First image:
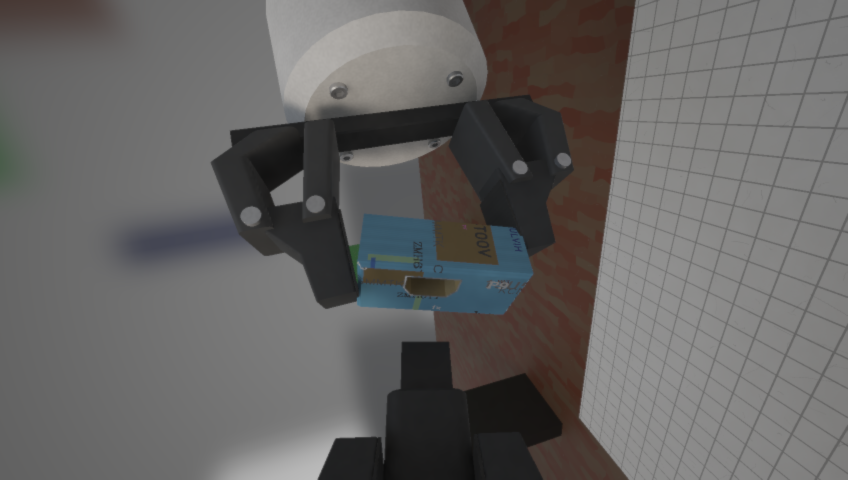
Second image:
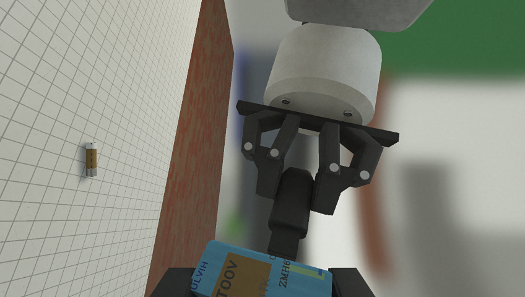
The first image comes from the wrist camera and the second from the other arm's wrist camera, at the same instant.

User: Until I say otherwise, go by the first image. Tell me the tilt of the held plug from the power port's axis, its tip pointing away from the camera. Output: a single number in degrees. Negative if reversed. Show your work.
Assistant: Tip at [424, 346]
20 mm back along its center line: [427, 426]
If it were straight, that would be at [426, 426]
The difference has a component of 0.2 px nearer to the camera
At about 0.84 px/mm, that's 0.2 / 0.84 = 0.2 mm
Its rear end leans asin(0.2 / 20) = 1° that way, so its tip points further from the camera
Answer: 1
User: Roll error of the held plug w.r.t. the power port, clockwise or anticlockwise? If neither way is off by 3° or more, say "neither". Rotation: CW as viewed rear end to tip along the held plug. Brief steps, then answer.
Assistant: Across its tip, its midline runs from [401, 347] to [447, 346]
Matched to the power port, that would run from [401, 345] to [447, 347]
So it's rolled about 7° anticlockwise
Answer: anticlockwise
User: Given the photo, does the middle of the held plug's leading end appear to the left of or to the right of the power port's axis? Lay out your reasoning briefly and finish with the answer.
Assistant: Tip at [424, 346], power port at [431, 287]
Gap along the axis ≈ 8.7 mm
Pushed straight in, it lands at [423, 318]
Its miss has a component of 8.3 px to the left
Scale that way ≈ 3.55 px/mm
Offset = 8.3 / 3.55 = 2.3 mm
Answer: left
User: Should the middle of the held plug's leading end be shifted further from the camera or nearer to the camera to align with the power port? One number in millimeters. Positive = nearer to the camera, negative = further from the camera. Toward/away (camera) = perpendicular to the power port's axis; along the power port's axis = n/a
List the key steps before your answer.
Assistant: The first image: tip at [424, 346], power port at [431, 287]
The second image: tip at [281, 257], power port at [276, 263]
Let g be the gap along the axis, d the offset away from the first image's camera, and s the offset to the right in the first image
s ≈ -2.3 mm
In the first image it looks 16.7 mm out along the axis: 0.85 g + 0.53 d + 0.01 s = 16.7
In the second image it looks 3.1 mm out along the axis: 0.96 g - 0.29 d + 0.01 s = 3.1
Solving: g = 8.6 mm, d = 17.7 mm
Answer: 17.7
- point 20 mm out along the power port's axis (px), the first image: [434, 365]
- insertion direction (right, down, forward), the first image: [-0.03, -0.76, 0.65]
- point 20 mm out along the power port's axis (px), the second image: [286, 215]
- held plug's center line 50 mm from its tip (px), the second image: [298, 175]
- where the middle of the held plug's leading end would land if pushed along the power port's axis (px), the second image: [276, 278]
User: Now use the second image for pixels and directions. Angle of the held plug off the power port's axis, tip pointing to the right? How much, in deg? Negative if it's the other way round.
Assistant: 0
